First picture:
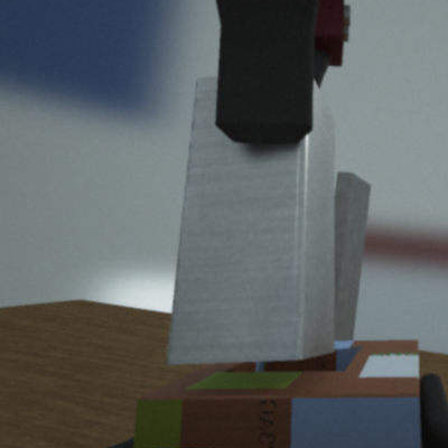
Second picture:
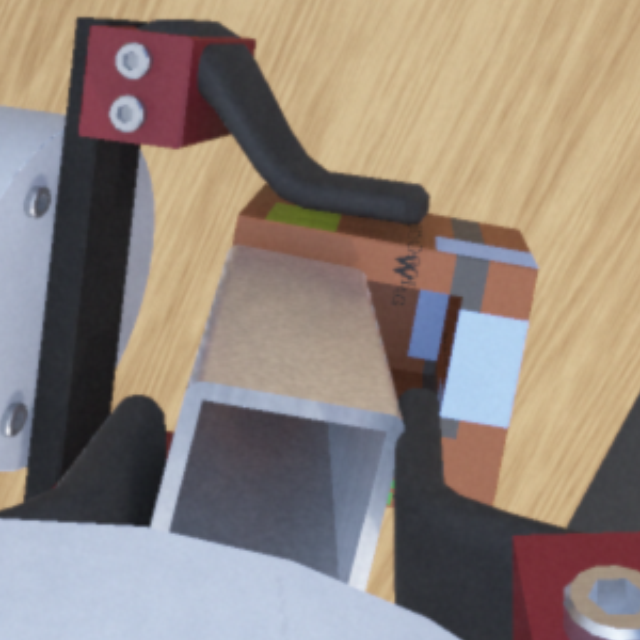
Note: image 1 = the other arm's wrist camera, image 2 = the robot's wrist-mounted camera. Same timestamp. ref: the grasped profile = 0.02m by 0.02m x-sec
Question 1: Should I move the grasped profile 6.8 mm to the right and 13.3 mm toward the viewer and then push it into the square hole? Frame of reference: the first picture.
Not yet. That move goes the wrong way. Tilt the grasped profile's rear end 8° toward the viewer, pivoting on its tip. Roll it 4° anticlockwise, as seen from its rear end. Shift the grasped profile 6.8 mm to the right and 13.3 mm away from the viewer. Then guide it straight in.
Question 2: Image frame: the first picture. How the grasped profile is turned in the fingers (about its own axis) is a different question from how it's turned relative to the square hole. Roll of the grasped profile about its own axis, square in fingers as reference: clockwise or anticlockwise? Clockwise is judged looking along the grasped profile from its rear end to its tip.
clockwise
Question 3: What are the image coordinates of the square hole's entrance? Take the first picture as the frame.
(299, 359)
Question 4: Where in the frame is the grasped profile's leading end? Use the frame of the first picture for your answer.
(259, 357)
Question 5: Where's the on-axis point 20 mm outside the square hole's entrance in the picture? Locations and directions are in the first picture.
(301, 252)
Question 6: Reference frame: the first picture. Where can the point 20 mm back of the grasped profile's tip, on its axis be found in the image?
(265, 233)
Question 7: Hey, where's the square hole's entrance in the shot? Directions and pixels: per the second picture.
(381, 353)
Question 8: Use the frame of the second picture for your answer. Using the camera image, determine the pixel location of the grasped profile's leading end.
(282, 325)
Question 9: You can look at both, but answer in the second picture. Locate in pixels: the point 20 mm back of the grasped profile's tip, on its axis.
(279, 385)
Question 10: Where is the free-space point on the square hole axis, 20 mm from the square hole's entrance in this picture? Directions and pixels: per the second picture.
(375, 417)
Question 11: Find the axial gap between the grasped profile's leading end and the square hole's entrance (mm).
3.2
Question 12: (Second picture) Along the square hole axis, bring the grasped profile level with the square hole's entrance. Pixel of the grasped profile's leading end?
(285, 317)
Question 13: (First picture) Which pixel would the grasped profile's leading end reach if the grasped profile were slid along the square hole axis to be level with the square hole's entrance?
(258, 378)
